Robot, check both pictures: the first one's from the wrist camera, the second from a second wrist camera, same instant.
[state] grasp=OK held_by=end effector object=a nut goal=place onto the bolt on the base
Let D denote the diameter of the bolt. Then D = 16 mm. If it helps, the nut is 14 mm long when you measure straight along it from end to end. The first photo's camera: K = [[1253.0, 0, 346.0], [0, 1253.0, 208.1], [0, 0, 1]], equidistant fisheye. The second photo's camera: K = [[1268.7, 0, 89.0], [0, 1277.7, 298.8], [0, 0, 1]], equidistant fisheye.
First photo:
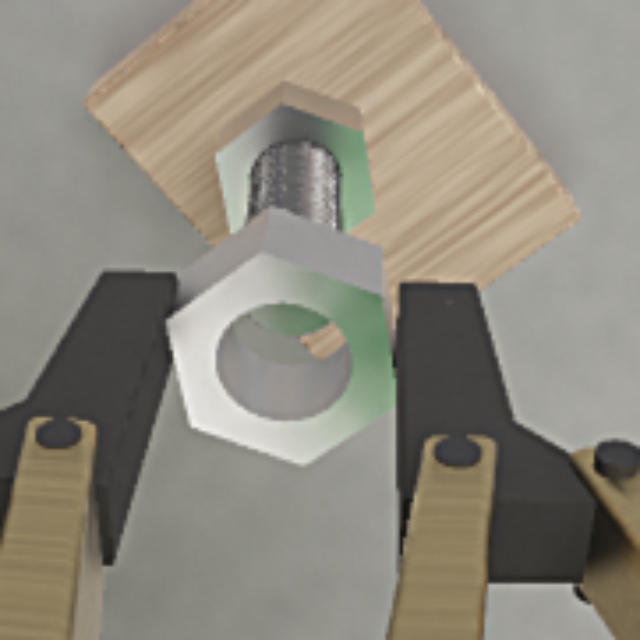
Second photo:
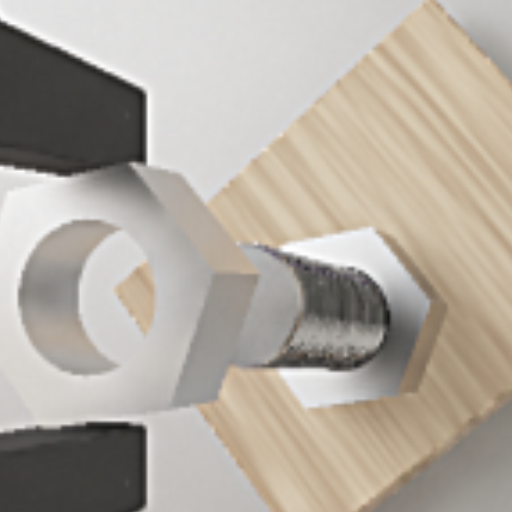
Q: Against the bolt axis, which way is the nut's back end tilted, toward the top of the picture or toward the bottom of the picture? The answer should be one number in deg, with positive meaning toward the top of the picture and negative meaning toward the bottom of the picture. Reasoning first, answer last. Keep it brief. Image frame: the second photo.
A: Leading end at [141, 297]
10 mm back along its center line: [100, 297]
If it were straight, that would be at [100, 292]
The difference has a component of 5.0 px toward the bottom of the picture
At about 9.43 px/mm, that's 5.0 / 9.43 = 0.5 mm
Its back end leans asin(0.5 / 10) = 3° that way, so its leading end points toward the top of the picture
So: -3
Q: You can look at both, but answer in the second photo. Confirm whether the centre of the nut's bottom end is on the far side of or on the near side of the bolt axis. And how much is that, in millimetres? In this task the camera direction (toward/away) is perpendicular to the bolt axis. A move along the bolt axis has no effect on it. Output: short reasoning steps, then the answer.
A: The second photo: leading end at [141, 297], bolt at [242, 305]
The first photo: leading end at [291, 310], bolt at [292, 291]
Let g be the gap along the axis, d the offset away from the second photo's camera, and s the offset downward in the second photo
s ≈ 0.7 mm
In the second photo it looks 11.5 mm out along the axis: 0.37 g + 0.93 d - 0.01 s = 11.5
In the first photo it looks 2.4 mm out along the axis: 0.45 g - 0.89 d - 0.09 s = 2.4
Solving: g = 16.8 mm, d = 5.7 mm
So: far side, 5.7 mm
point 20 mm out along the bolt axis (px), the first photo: [290, 361]
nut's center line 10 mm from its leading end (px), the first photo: [285, 348]
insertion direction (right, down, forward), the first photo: [-0.02, -0.39, 0.92]
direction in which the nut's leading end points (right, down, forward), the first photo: [0.03, -0.39, 0.92]
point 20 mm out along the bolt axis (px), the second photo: [176, 296]
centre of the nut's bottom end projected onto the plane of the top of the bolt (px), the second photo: [199, 305]
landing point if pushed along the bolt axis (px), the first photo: [293, 254]
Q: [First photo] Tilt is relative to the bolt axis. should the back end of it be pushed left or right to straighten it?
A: right
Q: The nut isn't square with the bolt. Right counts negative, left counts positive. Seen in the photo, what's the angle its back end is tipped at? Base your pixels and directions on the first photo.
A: 3°
